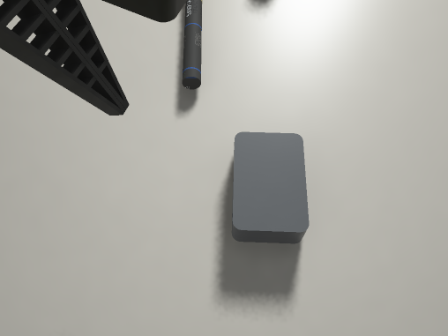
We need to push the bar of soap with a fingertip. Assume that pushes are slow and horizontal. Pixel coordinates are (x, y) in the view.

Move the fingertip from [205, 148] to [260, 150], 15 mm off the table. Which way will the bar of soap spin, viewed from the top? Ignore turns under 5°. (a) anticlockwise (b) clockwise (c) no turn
b
